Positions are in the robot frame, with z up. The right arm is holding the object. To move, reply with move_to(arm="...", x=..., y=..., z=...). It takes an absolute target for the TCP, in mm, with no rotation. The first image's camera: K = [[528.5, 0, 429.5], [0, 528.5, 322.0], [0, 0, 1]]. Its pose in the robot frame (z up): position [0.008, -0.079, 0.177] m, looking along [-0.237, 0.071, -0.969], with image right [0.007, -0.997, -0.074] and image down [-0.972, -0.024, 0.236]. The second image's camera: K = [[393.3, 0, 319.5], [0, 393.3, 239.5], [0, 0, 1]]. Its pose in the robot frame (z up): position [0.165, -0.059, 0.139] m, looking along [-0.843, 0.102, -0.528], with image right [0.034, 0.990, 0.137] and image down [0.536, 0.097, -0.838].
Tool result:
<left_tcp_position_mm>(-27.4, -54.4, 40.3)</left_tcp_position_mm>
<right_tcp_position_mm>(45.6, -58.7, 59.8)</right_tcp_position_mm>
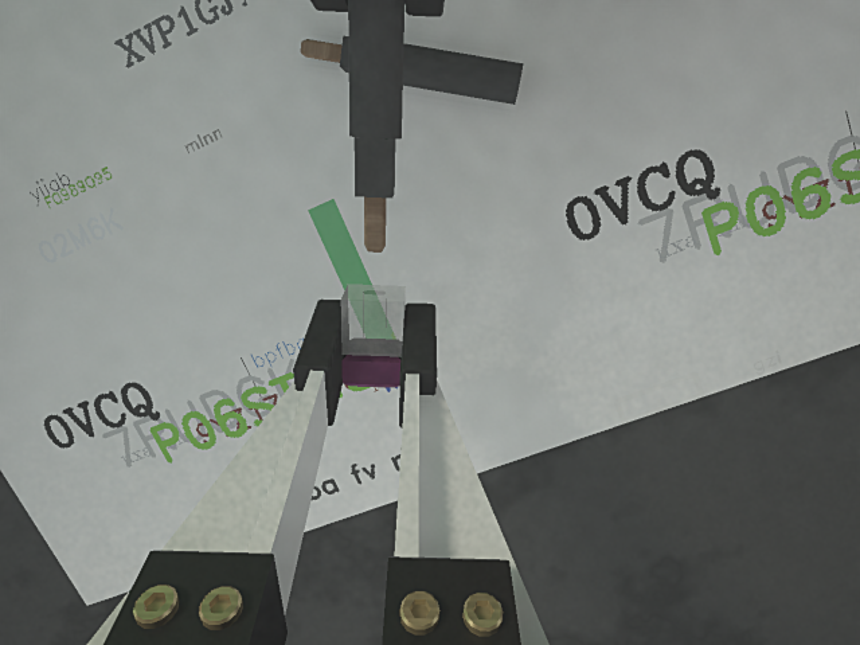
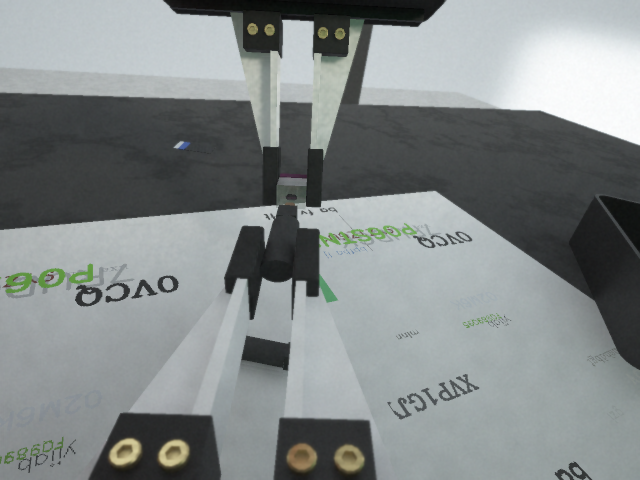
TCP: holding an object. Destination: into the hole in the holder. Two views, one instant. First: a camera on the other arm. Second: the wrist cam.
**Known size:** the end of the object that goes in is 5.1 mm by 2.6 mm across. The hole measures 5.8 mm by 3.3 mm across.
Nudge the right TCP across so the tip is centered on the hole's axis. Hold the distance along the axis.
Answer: move_to(arm="right", x=45.6, y=-58.7, z=59.8)
